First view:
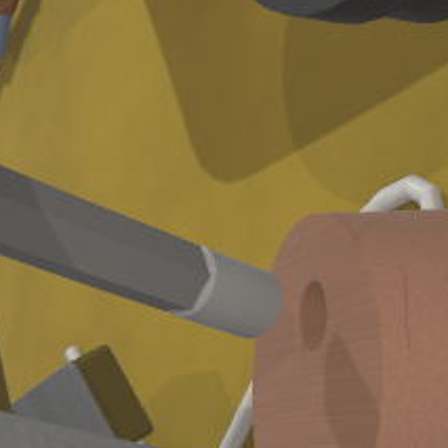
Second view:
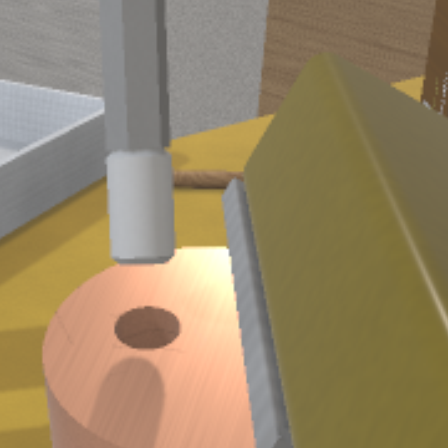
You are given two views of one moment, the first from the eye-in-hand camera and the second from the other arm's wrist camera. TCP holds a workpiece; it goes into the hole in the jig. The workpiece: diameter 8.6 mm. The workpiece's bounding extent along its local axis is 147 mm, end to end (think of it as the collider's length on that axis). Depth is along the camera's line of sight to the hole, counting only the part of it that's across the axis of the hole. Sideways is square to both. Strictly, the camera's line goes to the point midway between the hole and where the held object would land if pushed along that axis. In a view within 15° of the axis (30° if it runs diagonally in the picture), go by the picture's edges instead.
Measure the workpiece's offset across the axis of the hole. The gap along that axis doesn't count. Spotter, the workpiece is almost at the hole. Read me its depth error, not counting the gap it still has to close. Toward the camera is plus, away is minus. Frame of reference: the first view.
+2.8 mm

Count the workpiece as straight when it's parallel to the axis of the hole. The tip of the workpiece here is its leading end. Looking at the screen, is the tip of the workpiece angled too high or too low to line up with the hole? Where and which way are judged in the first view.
Too low

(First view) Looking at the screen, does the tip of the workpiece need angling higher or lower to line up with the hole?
Higher

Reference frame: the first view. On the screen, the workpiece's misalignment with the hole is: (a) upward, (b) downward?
(a) upward

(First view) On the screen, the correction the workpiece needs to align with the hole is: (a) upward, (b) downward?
(b) downward

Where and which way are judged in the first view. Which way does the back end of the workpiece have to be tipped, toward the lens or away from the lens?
Away from the lens
